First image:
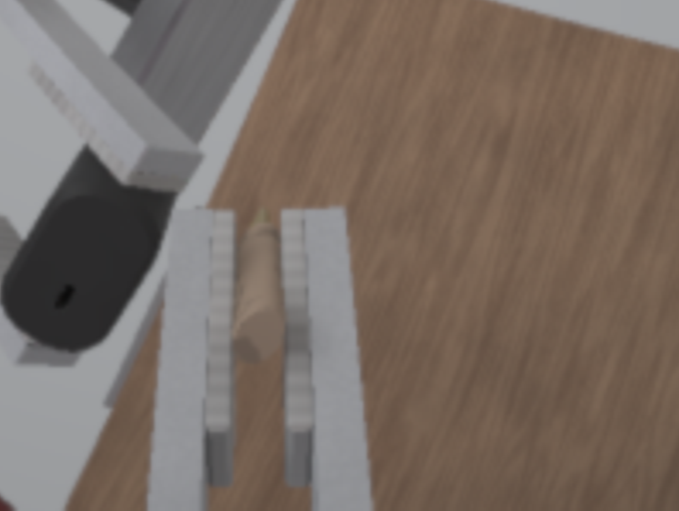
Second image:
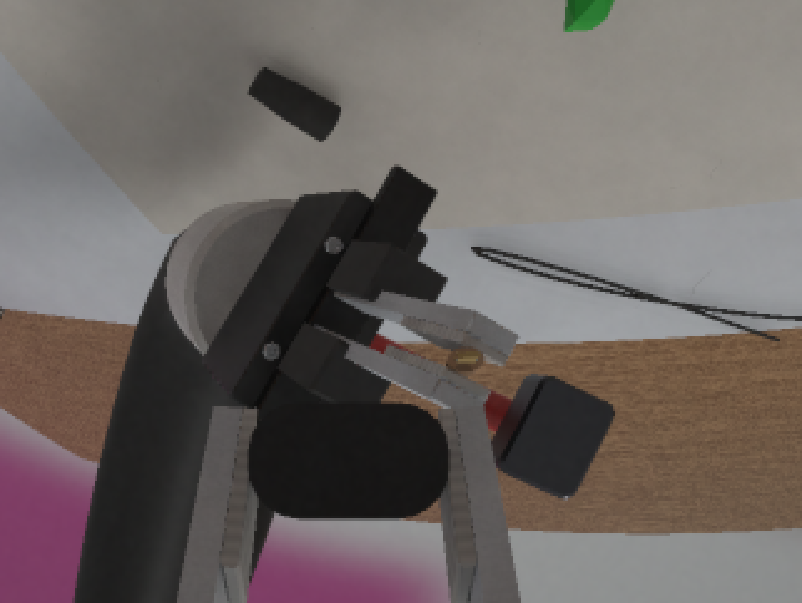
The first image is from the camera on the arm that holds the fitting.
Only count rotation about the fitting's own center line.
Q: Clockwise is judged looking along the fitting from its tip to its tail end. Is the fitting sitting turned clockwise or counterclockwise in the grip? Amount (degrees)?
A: 28.8° counterclockwise

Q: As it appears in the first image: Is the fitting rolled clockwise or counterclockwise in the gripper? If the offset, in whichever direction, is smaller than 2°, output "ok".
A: clockwise

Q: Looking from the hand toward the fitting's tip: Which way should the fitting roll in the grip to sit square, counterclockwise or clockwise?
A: counterclockwise
